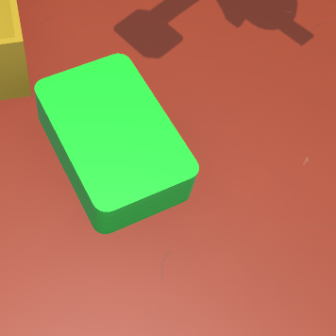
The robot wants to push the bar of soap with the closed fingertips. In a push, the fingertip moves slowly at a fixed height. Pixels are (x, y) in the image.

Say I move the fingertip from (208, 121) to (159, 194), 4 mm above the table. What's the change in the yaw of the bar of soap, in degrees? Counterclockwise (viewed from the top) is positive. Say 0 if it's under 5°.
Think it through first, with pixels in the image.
In the image, it goes mostly down.
The center of mass is at (112, 139). Projected to the push's height, it's at (111, 148).
The push's line passes right of the center of mass.
Pushing down, right of the center of mass, turns it clockwise.
Answer: -24
